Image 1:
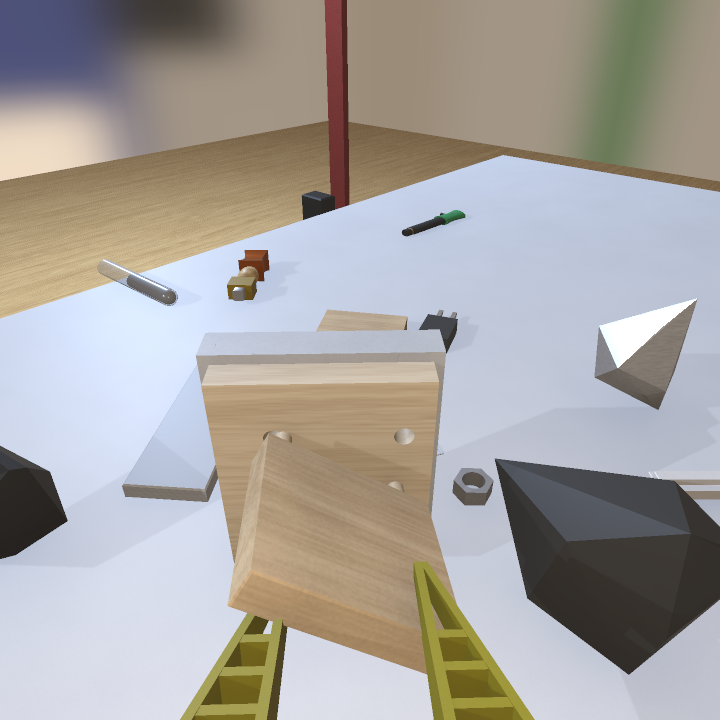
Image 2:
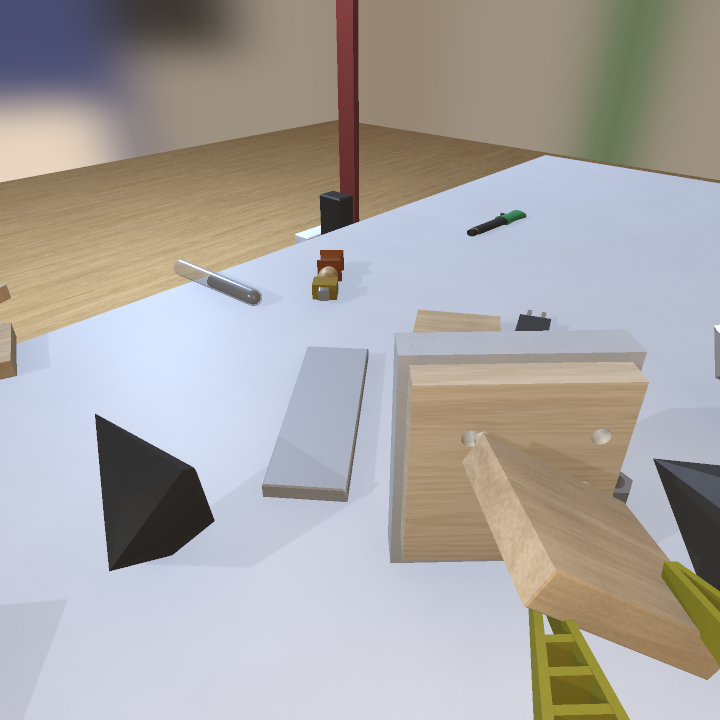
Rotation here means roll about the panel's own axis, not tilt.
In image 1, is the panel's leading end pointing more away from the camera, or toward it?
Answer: away
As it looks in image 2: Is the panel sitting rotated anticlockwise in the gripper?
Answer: no
